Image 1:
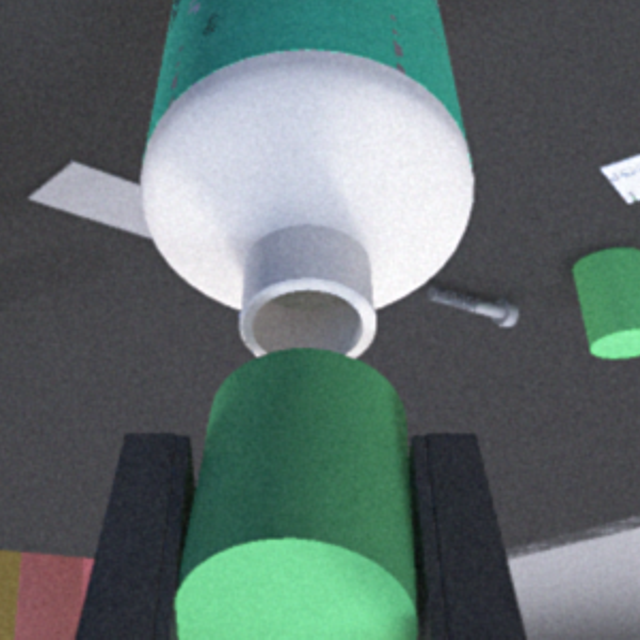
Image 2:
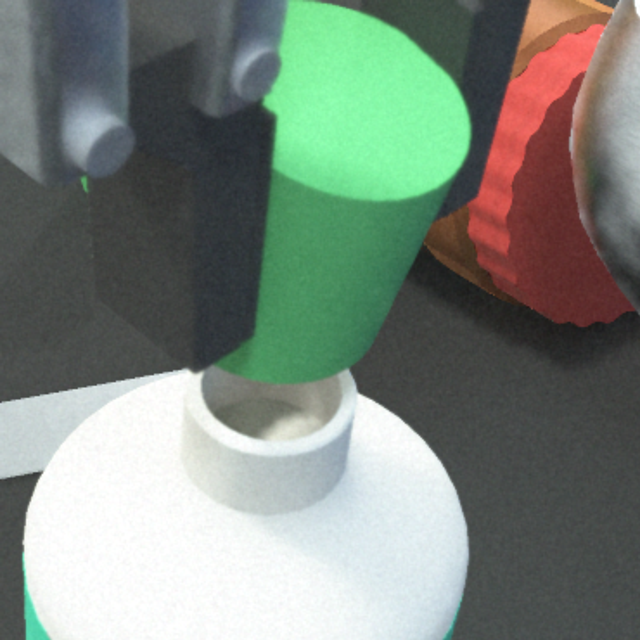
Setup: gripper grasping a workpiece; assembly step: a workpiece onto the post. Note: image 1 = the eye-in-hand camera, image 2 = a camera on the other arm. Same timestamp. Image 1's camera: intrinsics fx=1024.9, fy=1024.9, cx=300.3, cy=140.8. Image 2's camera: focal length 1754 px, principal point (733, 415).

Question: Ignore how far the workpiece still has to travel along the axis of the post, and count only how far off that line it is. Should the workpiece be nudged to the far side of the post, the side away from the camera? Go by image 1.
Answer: No

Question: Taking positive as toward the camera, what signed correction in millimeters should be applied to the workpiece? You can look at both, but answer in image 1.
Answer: +2.6 mm

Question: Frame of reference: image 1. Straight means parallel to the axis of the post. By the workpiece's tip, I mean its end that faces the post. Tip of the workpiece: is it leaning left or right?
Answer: Right.

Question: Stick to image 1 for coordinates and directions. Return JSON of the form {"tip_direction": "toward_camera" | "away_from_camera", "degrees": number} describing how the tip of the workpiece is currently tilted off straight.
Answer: {"tip_direction": "away_from_camera", "degrees": 11}

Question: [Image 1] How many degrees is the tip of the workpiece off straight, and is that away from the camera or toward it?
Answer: 11°, away from the camera
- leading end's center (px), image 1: (308, 424)
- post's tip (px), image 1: (307, 328)
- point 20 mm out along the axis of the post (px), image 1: (308, 452)
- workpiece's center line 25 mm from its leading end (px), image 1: (297, 588)
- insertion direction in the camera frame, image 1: [0.00, -0.62, 0.79]
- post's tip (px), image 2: (272, 388)
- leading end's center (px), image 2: (265, 288)
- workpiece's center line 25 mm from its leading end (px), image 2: (329, 130)
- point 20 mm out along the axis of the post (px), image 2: (287, 261)
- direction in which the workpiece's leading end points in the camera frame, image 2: [-0.44, 0.56, 0.70]
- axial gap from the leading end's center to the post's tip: 13.9 mm
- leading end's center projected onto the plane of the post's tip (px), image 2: (255, 376)
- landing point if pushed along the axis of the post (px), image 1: (307, 340)
